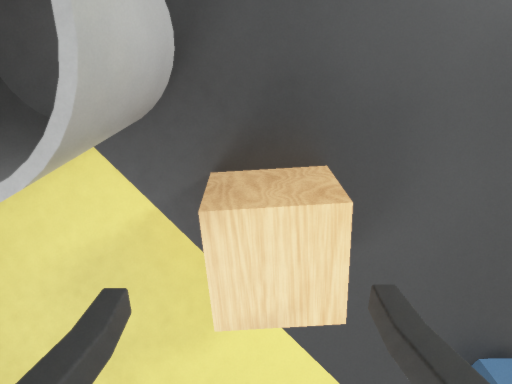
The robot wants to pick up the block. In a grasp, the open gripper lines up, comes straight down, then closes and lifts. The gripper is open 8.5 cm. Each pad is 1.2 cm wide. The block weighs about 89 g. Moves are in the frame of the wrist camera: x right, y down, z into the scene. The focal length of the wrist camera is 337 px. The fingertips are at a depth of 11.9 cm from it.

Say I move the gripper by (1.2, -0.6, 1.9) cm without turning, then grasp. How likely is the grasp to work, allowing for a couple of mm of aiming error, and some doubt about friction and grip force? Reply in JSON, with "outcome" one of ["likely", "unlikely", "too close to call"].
{"outcome": "too close to call"}

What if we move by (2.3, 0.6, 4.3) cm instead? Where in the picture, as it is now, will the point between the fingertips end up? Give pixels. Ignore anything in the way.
(299, 284)
